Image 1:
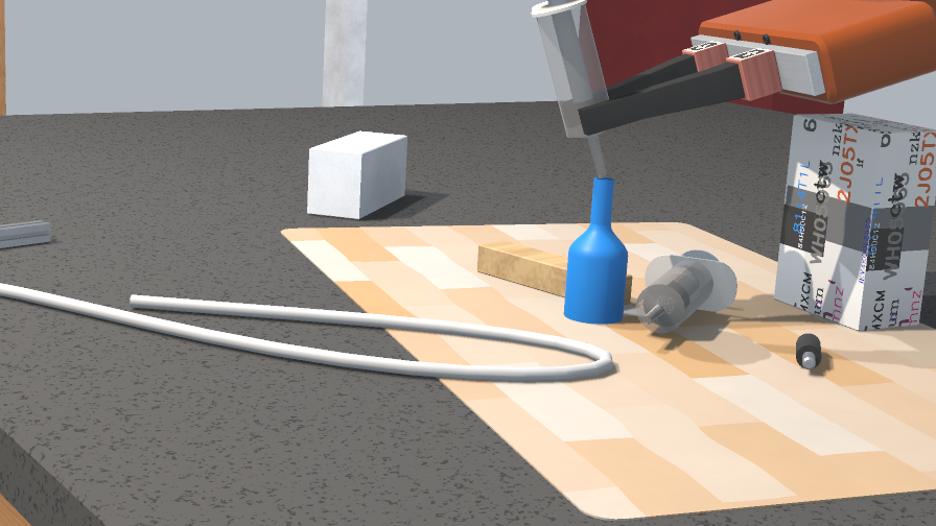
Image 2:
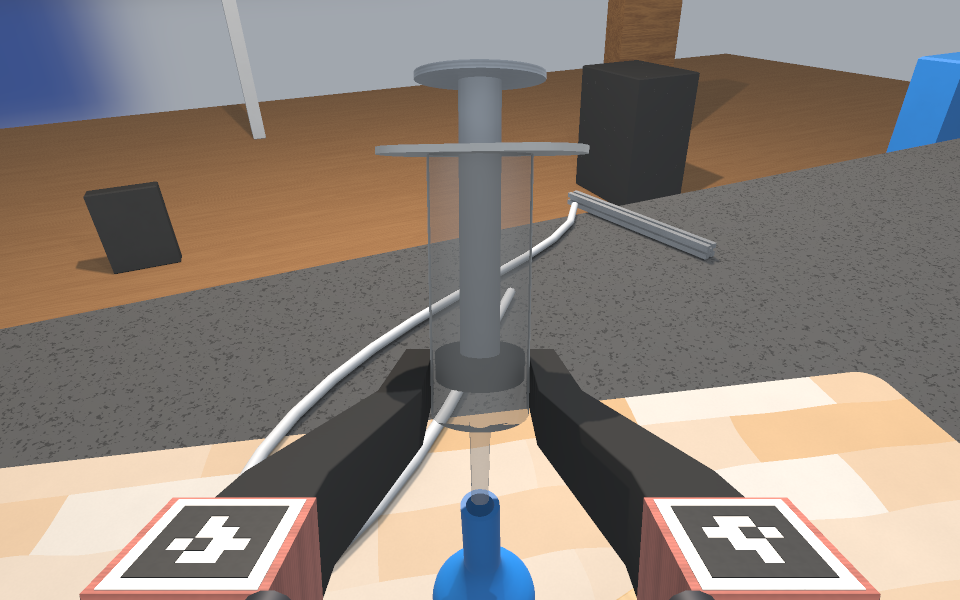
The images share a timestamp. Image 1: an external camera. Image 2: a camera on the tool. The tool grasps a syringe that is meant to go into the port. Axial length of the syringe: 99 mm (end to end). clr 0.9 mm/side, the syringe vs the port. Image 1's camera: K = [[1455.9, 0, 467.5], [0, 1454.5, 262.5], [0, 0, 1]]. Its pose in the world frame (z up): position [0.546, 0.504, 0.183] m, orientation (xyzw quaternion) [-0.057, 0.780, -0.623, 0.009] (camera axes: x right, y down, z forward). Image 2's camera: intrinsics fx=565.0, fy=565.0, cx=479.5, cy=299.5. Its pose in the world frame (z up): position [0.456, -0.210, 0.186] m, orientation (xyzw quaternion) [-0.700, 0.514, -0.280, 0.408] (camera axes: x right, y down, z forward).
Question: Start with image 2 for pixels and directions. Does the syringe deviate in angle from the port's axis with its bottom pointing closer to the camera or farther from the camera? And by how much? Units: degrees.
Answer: 18.7° closer
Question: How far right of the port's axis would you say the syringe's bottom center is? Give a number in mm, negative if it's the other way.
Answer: 0.0
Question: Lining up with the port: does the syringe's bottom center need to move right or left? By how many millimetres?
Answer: 0.0 mm
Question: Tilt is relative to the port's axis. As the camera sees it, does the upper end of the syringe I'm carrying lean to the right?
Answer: Yes
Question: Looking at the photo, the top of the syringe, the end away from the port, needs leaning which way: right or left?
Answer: left
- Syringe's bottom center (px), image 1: [602, 177]
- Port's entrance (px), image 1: [604, 178]
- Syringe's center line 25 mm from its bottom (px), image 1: [590, 126]
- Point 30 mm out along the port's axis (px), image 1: [609, 115]
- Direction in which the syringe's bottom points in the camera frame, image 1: [0.26, 0.93, 0.26]
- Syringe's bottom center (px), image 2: [480, 500]
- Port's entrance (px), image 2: [480, 504]
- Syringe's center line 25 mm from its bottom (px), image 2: [480, 404]
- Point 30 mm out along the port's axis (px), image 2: [476, 412]
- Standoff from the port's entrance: 0.8 mm
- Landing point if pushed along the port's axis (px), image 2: [480, 502]
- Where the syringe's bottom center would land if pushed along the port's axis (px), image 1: [602, 178]
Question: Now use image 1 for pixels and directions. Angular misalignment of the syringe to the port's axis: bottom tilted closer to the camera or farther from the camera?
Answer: Farther
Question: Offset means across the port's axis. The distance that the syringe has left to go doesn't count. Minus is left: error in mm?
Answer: -0.6 mm
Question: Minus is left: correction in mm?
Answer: 0.6 mm
